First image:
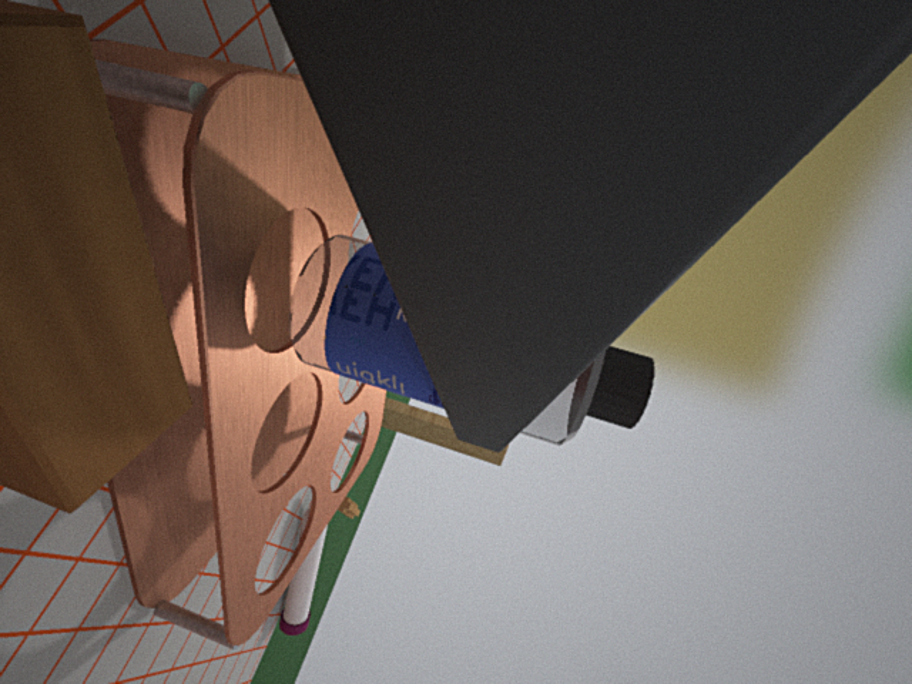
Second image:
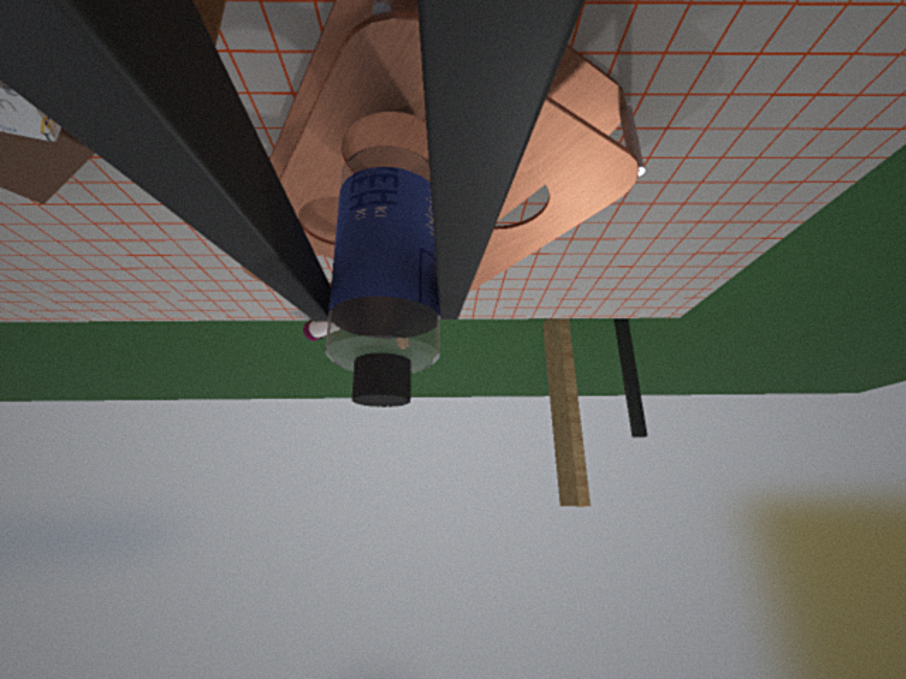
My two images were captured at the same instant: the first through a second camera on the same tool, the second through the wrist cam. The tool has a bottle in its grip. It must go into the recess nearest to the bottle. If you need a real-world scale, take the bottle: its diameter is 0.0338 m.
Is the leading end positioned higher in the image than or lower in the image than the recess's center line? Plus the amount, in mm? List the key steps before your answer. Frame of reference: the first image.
Leading end at (322, 298), recess at (293, 282)
Gap along the axis ≈ 8.6 mm
Pushed straight in, it lands at (291, 289)
Its miss has a component of 7.7 px down in the image
Scale that way ≈ 3.9 px/mm
Offset = 7.7 / 3.9 = 2.0 mm
Final answer: 2.0 mm lower

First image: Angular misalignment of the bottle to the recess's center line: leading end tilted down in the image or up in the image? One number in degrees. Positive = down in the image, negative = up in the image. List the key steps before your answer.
Leading end at (322, 298)
50 mm back along its center line: (513, 355)
If it were straight, that would be at (513, 354)
The difference has a component of 1.1 px down in the image
At about 4.23 px/mm, that's 1.1 / 4.23 = 0.3 mm
Its rear end leans asin(0.3 / 50) = 0° that way
Final answer: 0
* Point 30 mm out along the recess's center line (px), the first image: (402, 313)
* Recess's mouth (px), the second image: (396, 155)
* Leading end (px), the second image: (391, 177)
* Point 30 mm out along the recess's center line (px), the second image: (394, 227)
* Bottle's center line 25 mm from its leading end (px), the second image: (388, 238)
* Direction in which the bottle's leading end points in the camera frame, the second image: [-0.01, -0.94, 0.35]
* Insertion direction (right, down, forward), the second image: [-0.01, -0.94, 0.35]
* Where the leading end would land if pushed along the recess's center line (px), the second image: (391, 157)

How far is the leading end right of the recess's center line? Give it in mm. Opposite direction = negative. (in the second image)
-1.6

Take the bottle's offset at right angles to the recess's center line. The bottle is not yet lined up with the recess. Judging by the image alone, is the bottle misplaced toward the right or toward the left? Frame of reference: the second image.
Toward the left
